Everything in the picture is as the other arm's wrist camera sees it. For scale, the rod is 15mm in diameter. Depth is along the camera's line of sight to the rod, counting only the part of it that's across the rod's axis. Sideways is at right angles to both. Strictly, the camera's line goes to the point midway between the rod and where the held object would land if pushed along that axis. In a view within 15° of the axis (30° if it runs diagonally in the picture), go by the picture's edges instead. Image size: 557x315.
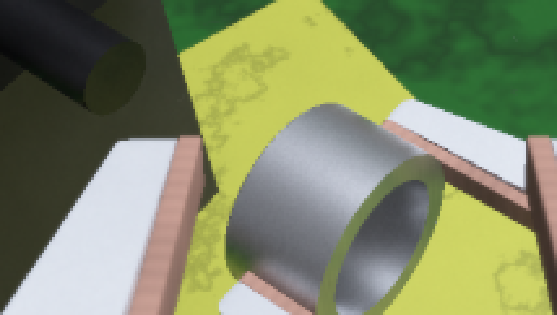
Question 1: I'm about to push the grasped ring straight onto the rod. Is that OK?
Yes. It's lined up and straight, so push it straight on.
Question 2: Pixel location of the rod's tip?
[116, 78]
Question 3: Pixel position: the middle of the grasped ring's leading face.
[292, 192]
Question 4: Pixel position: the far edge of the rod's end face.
[136, 90]
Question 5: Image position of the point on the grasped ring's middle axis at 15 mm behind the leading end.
[362, 236]
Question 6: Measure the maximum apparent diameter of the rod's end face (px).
83 px
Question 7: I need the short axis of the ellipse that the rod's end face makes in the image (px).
49 px
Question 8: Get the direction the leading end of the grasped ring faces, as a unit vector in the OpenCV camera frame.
[-0.79, -0.39, 0.48]
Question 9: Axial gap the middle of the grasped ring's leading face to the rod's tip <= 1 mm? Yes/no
No
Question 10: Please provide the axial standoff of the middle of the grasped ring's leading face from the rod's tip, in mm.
42 mm
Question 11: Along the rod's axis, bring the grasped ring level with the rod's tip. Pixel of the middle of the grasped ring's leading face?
[118, 85]
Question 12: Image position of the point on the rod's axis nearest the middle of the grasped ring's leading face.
[291, 186]
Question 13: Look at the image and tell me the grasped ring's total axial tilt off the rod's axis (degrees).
0°
